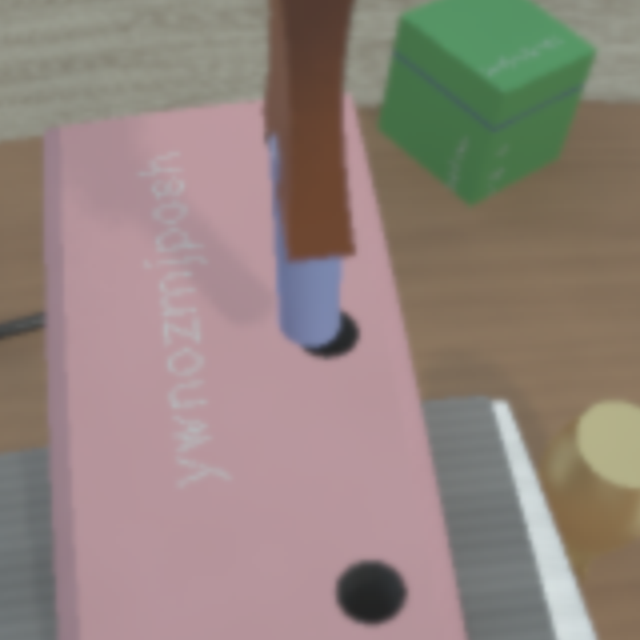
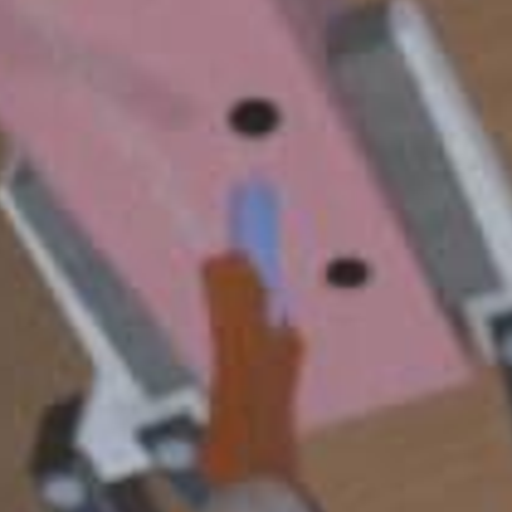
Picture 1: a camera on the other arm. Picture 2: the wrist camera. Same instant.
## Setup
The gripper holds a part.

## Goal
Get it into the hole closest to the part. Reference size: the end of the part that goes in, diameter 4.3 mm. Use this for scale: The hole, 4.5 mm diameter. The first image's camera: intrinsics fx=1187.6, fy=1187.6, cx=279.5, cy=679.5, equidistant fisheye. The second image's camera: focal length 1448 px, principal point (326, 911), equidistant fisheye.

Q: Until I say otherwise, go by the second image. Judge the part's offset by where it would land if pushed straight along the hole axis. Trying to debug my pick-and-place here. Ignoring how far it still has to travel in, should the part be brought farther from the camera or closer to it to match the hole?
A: Closer
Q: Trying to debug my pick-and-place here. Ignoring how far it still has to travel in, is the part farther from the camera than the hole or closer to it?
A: Farther
